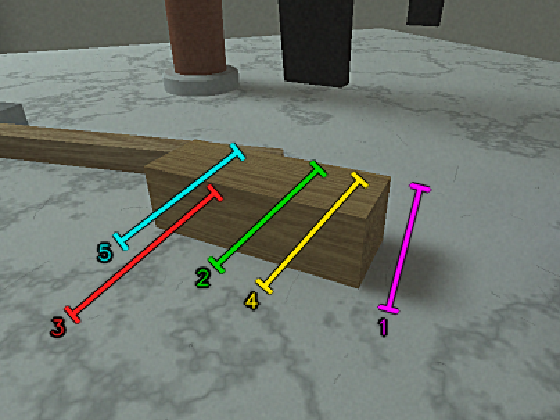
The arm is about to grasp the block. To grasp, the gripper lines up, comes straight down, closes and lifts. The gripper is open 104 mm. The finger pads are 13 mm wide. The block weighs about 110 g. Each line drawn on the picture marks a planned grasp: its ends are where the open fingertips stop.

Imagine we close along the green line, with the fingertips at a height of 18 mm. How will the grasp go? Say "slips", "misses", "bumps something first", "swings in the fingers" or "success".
success
